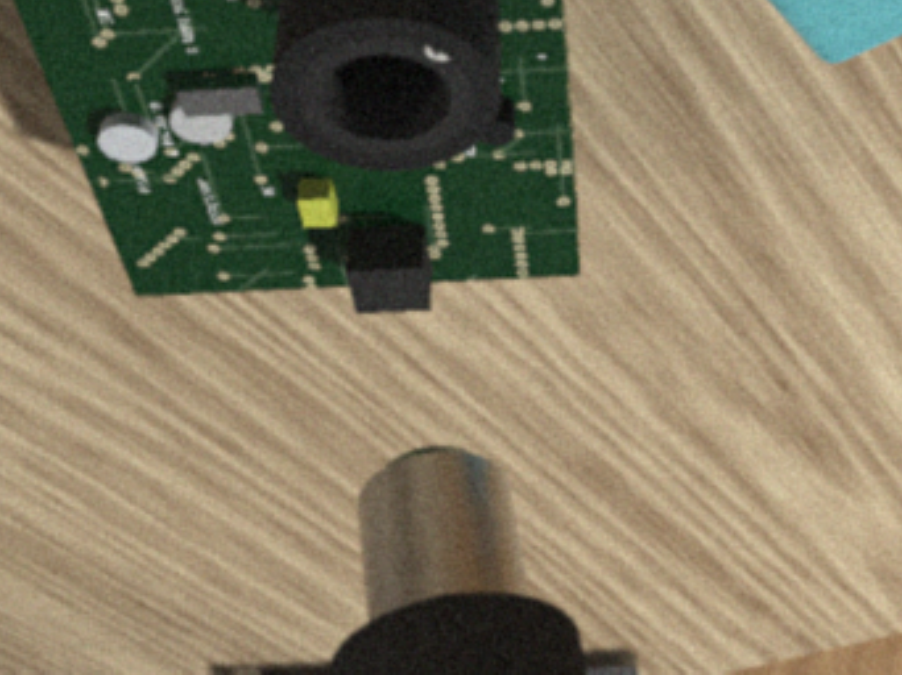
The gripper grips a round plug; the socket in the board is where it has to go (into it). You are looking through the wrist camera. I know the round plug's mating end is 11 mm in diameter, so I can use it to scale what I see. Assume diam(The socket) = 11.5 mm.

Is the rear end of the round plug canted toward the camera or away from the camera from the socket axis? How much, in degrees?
toward, 5°

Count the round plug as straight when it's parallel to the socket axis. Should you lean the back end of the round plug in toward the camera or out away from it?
away

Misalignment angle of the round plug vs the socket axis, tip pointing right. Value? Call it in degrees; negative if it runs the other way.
-8

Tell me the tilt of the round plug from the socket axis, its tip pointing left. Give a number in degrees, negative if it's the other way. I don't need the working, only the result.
+8

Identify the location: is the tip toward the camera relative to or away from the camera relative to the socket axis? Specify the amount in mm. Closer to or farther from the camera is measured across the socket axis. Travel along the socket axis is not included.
toward, 1.0 mm

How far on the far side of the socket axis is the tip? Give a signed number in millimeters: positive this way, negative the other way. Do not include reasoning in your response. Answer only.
-1.0
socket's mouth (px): (385, 98)
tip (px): (431, 476)
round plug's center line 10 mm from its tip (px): (448, 603)
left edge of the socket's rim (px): (320, 95)
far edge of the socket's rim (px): (384, 140)
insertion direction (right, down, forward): [0.00, -0.73, 0.69]
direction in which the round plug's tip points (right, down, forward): [-0.14, -0.67, 0.73]
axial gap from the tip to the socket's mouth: 37.1 mm
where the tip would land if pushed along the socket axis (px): (441, 93)
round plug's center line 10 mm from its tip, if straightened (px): (427, 609)
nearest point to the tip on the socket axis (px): (363, 481)
